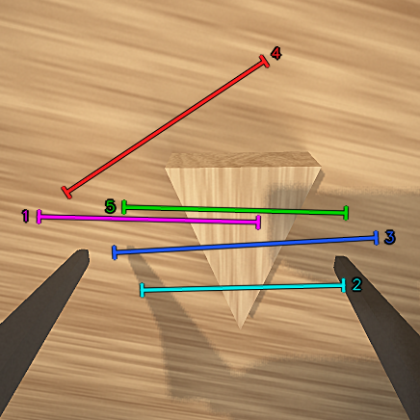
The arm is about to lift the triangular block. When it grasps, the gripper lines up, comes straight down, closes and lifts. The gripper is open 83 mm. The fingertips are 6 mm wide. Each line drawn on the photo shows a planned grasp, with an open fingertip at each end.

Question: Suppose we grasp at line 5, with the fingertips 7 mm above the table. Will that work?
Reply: Yes.
